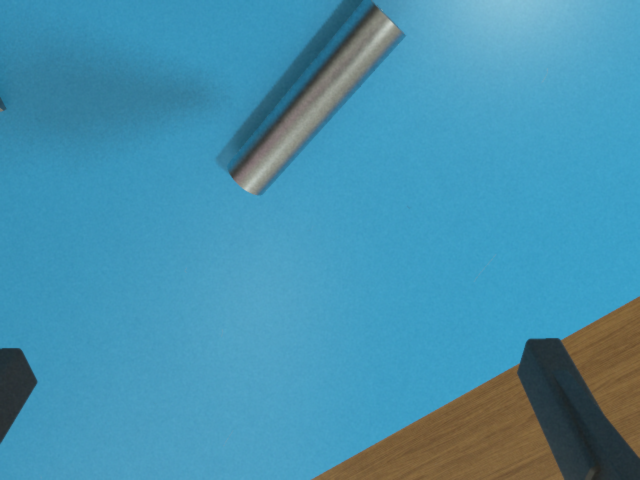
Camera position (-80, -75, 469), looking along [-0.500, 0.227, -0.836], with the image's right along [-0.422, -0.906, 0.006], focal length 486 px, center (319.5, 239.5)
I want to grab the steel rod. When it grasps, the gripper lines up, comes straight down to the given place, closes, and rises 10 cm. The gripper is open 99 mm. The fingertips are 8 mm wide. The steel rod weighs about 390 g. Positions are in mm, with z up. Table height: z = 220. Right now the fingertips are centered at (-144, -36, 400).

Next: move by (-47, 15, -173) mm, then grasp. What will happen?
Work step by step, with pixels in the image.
Open fingertips: (223, 188) and (402, 184)
Their height above the table: 7 mm
Way in: clear.
The fingers overlap it by 14 mm from their tips.
They only catch its edge, so the first finger pushes it aside.
Answer: A finger catches its edge, and pushes it aside.
